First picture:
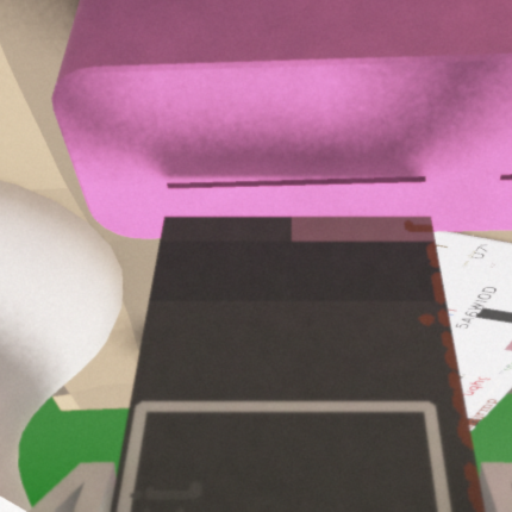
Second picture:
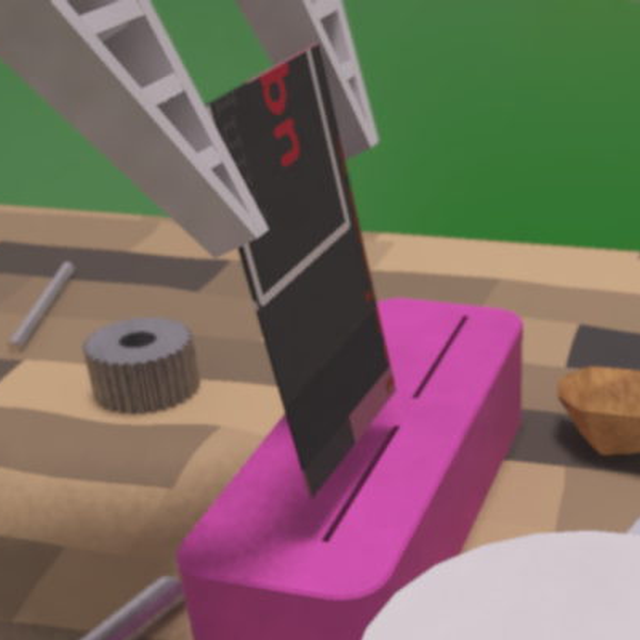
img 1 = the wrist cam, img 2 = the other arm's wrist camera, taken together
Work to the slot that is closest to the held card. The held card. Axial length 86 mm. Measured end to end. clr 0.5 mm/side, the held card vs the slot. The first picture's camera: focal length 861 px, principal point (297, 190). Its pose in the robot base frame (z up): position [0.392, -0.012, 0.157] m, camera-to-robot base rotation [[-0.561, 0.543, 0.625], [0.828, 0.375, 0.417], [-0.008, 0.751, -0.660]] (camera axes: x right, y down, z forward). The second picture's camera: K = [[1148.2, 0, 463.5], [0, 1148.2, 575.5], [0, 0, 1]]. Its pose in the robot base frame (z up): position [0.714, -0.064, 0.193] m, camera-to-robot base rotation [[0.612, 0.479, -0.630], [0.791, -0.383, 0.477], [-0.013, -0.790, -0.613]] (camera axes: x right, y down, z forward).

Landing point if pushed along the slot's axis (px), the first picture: (298, 178)
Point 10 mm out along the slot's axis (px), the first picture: (295, 219)
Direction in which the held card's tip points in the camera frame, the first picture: [0.00, -0.63, 0.78]

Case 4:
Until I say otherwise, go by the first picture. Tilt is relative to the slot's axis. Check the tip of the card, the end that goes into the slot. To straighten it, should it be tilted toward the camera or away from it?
Toward the camera

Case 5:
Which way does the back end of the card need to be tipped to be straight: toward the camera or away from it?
The back end needs to be tipped away from the camera.
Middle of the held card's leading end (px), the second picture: (356, 441)
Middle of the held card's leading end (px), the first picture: (297, 217)
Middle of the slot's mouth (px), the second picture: (363, 479)
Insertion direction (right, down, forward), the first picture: [0.01, -0.75, 0.66]
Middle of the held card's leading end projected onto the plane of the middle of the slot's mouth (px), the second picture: (359, 477)

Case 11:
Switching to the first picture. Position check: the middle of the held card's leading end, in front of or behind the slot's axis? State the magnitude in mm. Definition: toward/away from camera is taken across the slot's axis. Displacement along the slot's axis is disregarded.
In front, 1.4 mm
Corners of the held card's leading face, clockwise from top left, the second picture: (391, 393), (394, 393), (315, 496), (311, 496)
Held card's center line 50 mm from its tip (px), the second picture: (306, 243)
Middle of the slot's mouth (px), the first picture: (295, 182)

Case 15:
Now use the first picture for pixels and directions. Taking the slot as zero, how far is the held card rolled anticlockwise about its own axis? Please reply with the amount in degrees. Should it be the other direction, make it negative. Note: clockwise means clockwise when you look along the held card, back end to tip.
-3
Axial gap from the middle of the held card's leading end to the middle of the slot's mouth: 10.6 mm
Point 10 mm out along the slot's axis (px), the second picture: (360, 445)

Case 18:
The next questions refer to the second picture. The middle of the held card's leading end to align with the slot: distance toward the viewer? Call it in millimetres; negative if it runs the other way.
1.0

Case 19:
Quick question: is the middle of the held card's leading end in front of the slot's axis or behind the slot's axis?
Behind
